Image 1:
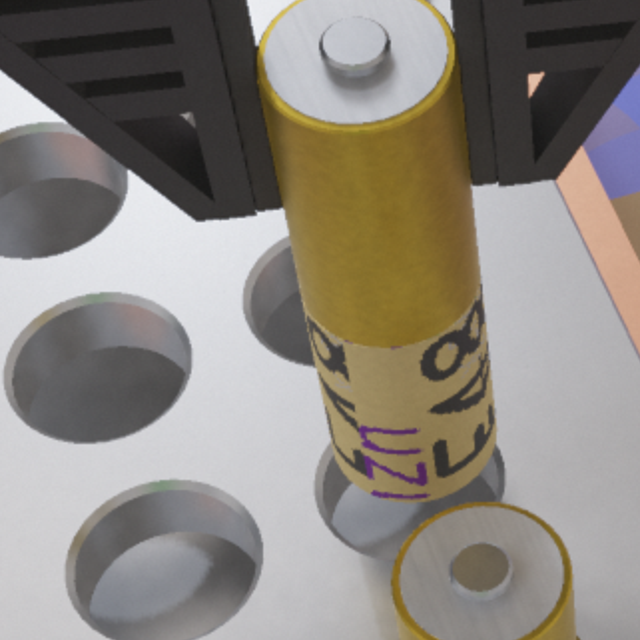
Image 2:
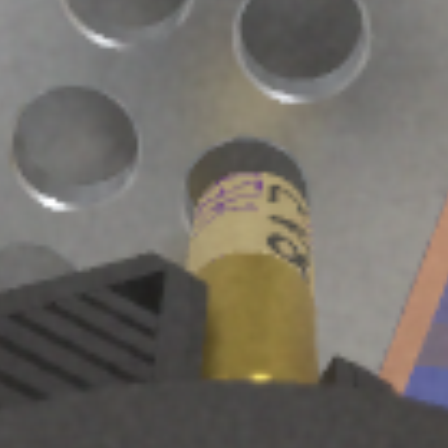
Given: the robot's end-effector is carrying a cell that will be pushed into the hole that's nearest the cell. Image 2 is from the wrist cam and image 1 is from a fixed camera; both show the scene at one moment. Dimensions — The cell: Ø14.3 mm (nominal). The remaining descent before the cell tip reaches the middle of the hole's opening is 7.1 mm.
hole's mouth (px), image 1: [410, 480]
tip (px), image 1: [414, 434]
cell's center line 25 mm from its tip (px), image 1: [388, 263]
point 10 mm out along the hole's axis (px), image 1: [400, 417]
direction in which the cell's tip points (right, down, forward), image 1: [-0.05, 0.56, 0.82]
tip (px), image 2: [252, 225]
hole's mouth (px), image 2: [245, 200]
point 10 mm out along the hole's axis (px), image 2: [244, 231]
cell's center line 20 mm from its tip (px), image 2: [248, 298]
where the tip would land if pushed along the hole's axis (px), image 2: [252, 203]
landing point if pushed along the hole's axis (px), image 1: [421, 478]
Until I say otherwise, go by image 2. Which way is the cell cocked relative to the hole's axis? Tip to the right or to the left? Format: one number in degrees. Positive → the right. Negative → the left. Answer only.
+1
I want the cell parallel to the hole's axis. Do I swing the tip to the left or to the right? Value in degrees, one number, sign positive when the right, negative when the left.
-1
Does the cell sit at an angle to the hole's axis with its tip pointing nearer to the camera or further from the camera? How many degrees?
1° nearer
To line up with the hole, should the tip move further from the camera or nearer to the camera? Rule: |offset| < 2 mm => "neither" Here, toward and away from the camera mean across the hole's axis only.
neither
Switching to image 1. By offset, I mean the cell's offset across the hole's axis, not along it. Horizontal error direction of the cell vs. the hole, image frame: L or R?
R
